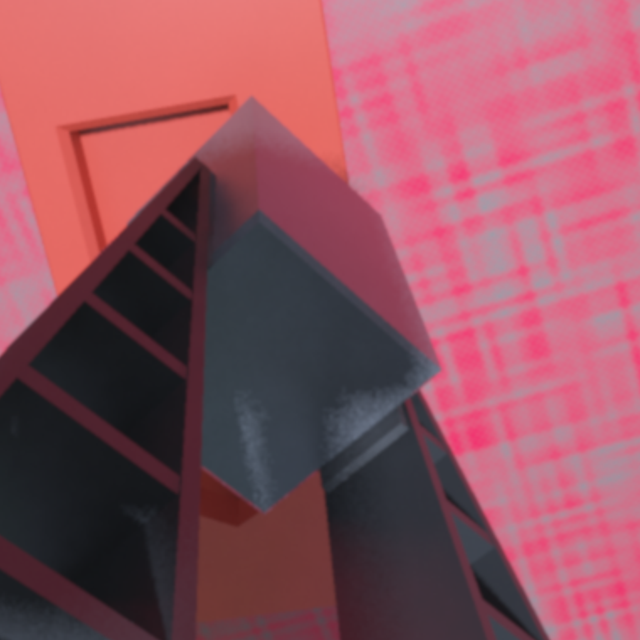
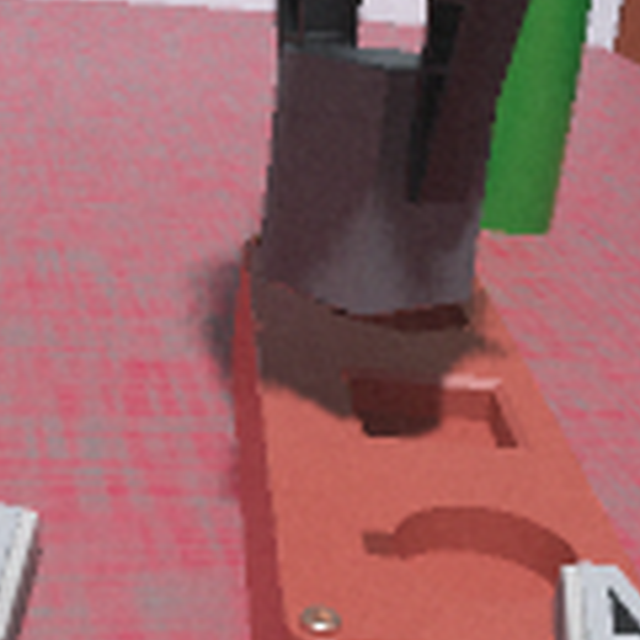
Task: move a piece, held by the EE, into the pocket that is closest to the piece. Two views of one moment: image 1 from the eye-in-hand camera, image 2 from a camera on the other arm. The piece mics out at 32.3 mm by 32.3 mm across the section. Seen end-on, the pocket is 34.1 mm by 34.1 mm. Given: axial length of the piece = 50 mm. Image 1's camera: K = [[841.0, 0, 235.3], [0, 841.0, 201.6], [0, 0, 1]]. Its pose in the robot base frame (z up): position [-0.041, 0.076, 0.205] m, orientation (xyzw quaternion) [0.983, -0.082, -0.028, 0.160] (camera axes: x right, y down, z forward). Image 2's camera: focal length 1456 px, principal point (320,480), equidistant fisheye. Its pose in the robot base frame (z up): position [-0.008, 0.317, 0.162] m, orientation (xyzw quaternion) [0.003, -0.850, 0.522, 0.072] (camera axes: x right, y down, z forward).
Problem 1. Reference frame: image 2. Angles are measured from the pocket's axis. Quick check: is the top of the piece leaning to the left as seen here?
Yes.
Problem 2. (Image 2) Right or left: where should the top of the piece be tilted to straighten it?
right
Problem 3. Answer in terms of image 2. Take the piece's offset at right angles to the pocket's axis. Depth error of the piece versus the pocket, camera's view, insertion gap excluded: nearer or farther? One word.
nearer
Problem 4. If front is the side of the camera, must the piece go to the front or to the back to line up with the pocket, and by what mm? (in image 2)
To the back, 5.2 mm.
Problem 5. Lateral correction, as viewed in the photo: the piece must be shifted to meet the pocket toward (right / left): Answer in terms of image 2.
Right
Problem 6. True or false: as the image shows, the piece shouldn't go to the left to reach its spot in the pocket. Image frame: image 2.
True
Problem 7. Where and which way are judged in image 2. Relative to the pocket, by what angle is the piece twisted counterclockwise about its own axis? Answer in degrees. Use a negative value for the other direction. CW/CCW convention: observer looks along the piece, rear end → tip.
36
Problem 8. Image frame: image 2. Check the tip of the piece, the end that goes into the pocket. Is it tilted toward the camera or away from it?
Toward the camera
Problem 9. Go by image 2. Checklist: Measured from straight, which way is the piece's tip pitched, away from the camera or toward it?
The tip is pitched 4° toward the camera.
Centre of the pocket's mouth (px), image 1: (164,197)
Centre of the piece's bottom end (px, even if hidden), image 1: (254,216)
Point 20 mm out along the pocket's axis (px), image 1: (152,230)
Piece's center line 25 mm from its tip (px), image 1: (257,282)
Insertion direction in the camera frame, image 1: [0.03, -0.32, 0.95]
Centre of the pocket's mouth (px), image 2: (434,405)
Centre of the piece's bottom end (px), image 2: (363,291)
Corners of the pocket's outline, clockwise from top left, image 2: (351,369), (493,382), (523,445), (367,432)
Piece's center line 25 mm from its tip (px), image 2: (376,176)
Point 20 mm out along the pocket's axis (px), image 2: (448,322)
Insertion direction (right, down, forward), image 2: [-0.13, 0.89, 0.44]
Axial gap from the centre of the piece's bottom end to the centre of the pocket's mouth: 25.7 mm
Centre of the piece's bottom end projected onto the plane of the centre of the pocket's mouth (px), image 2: (346,401)
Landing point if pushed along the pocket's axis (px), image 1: (255,175)
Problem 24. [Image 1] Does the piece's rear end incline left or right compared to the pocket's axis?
Right
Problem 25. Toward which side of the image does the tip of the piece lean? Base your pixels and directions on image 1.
Left
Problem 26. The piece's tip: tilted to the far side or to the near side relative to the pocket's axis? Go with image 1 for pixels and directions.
Near side
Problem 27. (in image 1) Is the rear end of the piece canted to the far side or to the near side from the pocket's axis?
Far side
